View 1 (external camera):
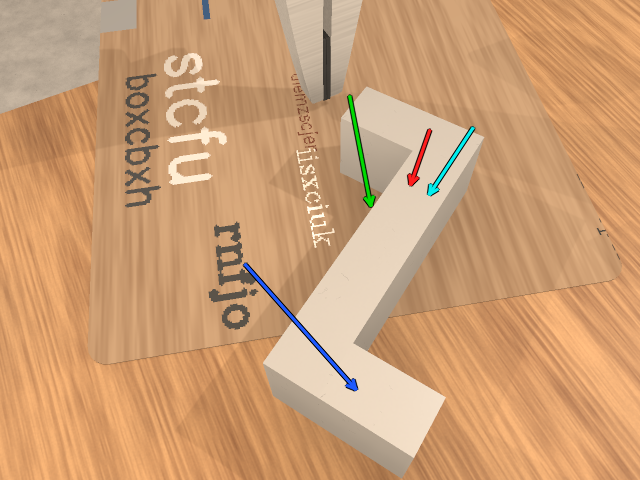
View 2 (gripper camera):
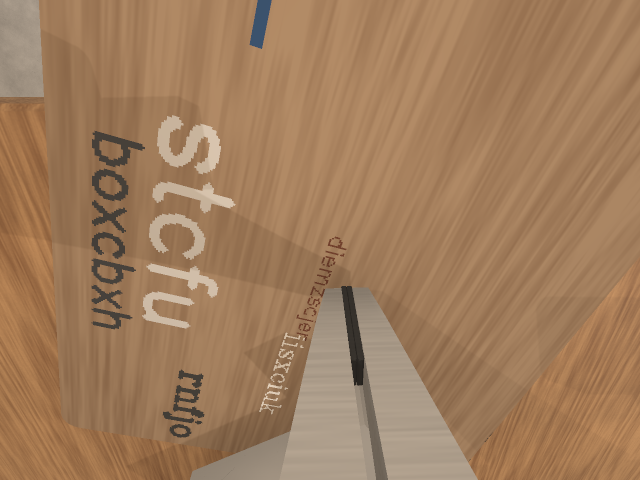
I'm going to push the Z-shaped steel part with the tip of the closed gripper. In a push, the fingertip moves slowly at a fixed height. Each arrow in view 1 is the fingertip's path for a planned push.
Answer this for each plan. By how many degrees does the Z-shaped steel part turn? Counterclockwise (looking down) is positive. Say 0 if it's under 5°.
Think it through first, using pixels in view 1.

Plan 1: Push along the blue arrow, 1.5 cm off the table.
Center of mass: [382, 262]
Path: [245, 264] to [355, 388]
Looking along the push, its line passes 3.8 cm right of the center of mass.
Pushing on the right turns it counterclockwise.
Answer: 25
